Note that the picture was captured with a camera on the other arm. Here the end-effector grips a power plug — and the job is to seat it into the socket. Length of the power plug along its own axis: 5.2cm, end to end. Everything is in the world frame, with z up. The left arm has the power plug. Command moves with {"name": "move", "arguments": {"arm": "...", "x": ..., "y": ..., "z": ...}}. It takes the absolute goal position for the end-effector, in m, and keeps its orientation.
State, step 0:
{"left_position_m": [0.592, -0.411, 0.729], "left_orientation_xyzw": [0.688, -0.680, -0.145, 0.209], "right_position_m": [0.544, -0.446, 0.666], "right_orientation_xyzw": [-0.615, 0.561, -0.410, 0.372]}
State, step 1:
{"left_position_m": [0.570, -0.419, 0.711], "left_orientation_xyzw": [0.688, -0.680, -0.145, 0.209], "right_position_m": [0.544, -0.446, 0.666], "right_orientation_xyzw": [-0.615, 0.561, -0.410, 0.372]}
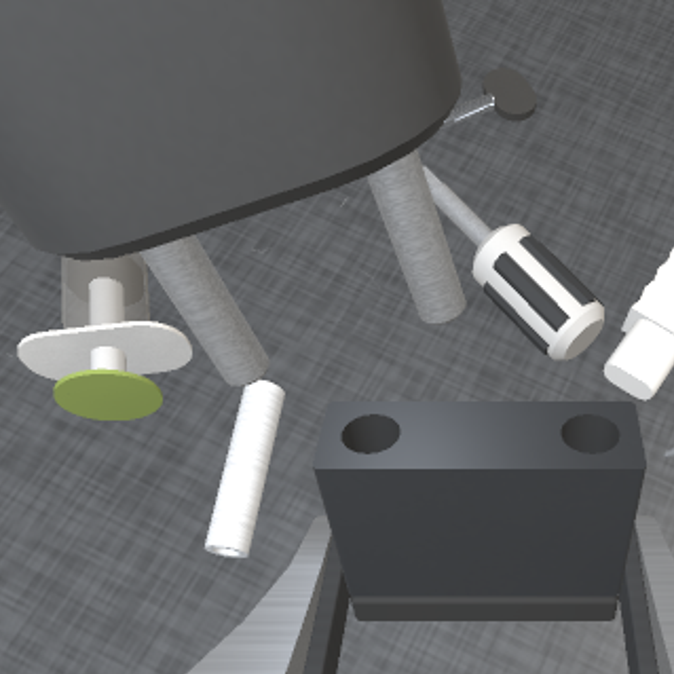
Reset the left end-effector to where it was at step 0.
{"name": "move", "arguments": {"arm": "left", "x": 0.592, "y": -0.411, "z": 0.729}}

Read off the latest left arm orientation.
[0.688, -0.680, -0.145, 0.209]
